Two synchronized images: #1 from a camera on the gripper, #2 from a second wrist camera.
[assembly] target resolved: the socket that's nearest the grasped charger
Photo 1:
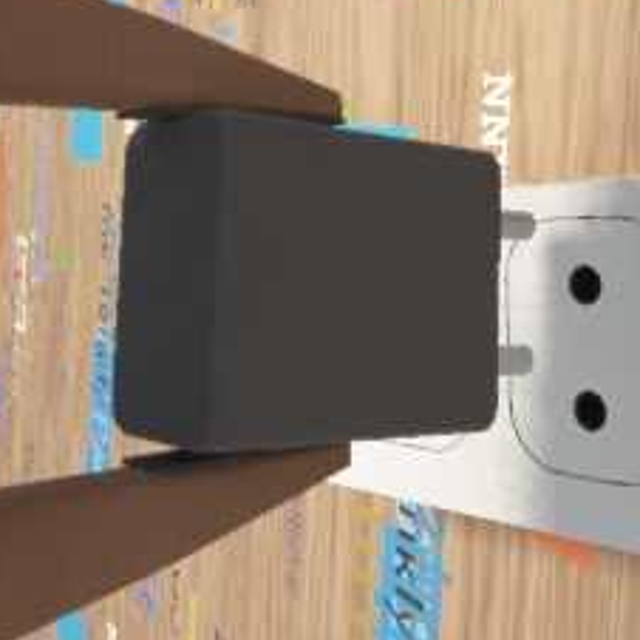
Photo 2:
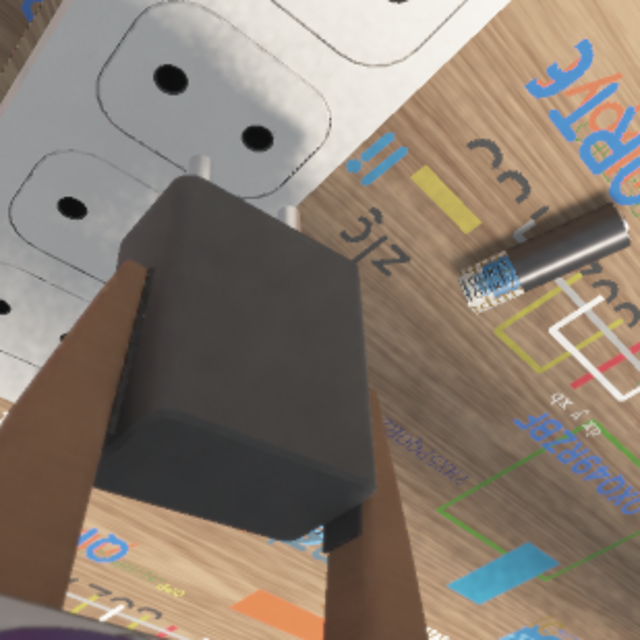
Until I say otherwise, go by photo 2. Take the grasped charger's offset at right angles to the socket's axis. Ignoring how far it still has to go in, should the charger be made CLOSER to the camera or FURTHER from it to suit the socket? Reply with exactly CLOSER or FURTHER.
CLOSER
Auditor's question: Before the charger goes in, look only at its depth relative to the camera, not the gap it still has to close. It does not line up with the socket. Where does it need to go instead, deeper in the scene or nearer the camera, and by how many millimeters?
Nearer the camera, 4.4 mm
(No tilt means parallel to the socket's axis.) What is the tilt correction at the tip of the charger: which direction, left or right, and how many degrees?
Right, 4°
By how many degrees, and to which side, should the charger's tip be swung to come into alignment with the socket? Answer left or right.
4 degrees, right
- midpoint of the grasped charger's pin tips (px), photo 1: [525, 292]
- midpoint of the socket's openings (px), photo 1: [587, 347]
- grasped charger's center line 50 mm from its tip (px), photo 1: [240, 280]
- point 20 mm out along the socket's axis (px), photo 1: [500, 359]
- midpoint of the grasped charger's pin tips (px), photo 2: [246, 188]
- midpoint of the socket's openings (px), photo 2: [215, 110]
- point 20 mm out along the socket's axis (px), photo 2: [200, 178]
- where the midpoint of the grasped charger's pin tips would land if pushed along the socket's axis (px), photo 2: [254, 139]
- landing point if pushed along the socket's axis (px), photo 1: [588, 287]
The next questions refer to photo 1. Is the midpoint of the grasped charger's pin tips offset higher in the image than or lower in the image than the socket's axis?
higher
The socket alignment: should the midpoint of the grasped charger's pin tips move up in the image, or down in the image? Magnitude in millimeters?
down, 9.0 mm
